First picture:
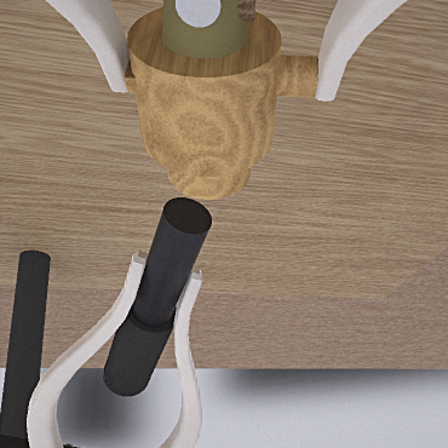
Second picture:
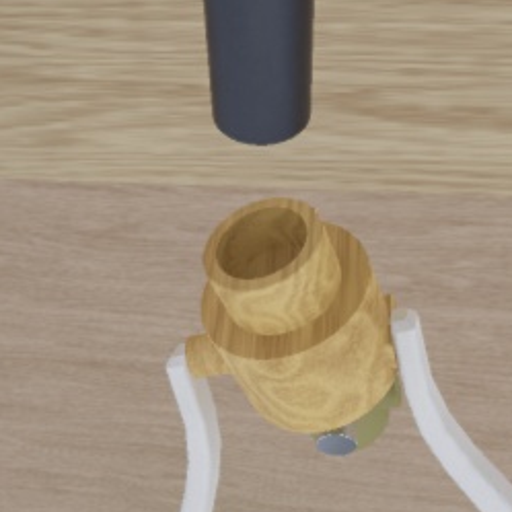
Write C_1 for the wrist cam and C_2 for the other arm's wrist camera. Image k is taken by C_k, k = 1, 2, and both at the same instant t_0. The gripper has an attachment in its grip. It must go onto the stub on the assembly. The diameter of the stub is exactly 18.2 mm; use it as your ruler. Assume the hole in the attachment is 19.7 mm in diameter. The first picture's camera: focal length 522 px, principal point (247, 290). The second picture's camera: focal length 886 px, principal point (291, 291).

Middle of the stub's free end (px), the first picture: (188, 215)
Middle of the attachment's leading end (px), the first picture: (209, 172)
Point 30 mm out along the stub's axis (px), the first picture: (213, 150)
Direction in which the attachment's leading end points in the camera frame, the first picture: [-0.03, 0.61, 0.79]
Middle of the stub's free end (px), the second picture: (261, 112)
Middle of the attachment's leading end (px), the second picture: (261, 242)
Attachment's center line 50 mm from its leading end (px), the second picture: (330, 379)
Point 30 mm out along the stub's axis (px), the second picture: (264, 223)
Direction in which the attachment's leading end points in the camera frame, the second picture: [-0.31, -0.63, -0.72]
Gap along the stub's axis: 27.2 mm
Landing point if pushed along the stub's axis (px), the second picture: (258, 140)
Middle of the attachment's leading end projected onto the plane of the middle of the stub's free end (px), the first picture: (186, 230)
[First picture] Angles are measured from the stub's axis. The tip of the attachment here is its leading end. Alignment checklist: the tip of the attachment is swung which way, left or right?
right
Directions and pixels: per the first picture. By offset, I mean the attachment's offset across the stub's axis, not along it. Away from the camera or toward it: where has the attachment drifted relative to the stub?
Toward it
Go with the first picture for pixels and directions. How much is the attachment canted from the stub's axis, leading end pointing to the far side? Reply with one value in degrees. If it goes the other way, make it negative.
5
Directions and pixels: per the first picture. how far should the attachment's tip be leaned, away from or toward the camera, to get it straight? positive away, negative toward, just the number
-5°
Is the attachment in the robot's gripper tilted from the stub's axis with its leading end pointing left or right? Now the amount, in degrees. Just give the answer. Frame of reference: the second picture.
Left, 18°
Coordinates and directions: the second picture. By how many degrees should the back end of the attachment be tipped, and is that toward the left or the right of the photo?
18°, toward the left.
